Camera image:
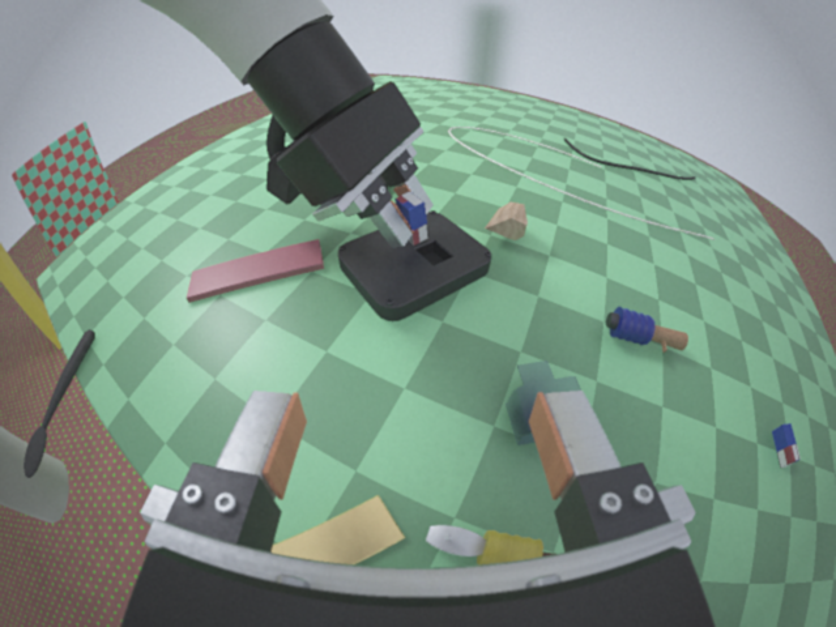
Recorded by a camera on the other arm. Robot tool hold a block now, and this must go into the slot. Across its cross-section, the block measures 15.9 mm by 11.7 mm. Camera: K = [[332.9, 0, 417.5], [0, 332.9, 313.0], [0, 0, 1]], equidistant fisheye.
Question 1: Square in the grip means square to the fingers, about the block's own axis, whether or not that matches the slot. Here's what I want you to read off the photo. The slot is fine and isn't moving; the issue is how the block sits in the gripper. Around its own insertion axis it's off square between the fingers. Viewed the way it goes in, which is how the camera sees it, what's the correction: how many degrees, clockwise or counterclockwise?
29.1 degrees counterclockwise
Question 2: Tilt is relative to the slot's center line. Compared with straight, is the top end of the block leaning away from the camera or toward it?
Toward
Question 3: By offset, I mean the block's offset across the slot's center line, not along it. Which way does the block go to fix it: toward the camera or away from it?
Toward the camera, 11.3 mm.
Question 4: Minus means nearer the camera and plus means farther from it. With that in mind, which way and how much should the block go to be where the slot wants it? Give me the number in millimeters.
-11.3 mm
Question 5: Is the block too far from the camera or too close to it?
Too far from the camera, by 11.3 mm.
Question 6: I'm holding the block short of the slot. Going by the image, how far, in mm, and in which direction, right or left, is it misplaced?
13.2 mm, left
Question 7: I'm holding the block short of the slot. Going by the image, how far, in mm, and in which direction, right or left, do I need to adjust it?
13.2 mm, right
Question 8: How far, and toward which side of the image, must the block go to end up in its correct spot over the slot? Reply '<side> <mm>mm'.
right 13.2mm
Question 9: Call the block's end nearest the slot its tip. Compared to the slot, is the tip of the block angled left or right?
Right.
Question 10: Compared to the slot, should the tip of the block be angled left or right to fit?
Left.
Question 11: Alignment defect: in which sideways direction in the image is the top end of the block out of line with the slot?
Left
